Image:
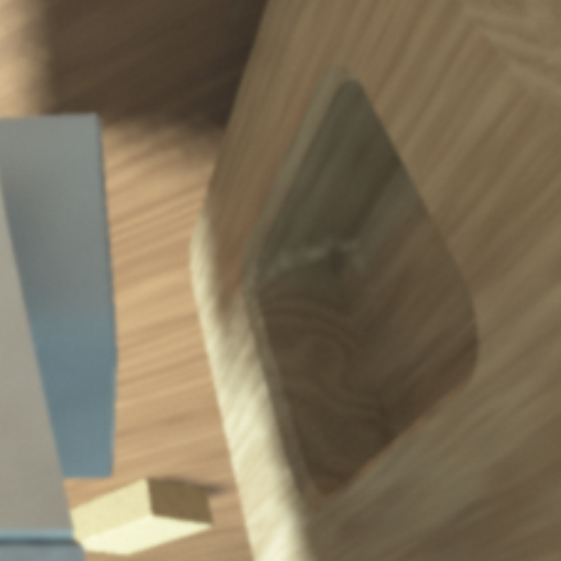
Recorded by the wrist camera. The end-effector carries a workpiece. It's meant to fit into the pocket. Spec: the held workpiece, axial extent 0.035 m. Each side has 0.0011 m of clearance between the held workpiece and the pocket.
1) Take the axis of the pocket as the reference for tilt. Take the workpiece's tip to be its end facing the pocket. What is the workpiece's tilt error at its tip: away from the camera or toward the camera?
The tip is off by 6° toward the camera.
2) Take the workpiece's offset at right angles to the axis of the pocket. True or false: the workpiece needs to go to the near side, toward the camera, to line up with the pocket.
True
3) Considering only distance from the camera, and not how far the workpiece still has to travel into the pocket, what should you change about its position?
Move it closer to the camera
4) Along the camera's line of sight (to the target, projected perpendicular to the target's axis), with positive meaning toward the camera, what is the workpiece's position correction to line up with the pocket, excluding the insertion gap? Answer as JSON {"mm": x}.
{"mm": 9.4}
